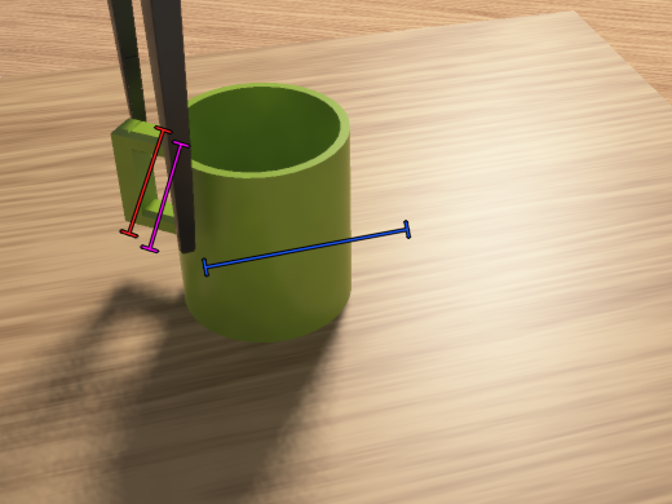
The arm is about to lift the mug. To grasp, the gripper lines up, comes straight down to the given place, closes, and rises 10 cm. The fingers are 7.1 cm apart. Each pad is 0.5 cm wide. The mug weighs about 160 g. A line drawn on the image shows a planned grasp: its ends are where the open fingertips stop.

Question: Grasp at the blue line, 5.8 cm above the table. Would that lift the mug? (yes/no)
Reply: no
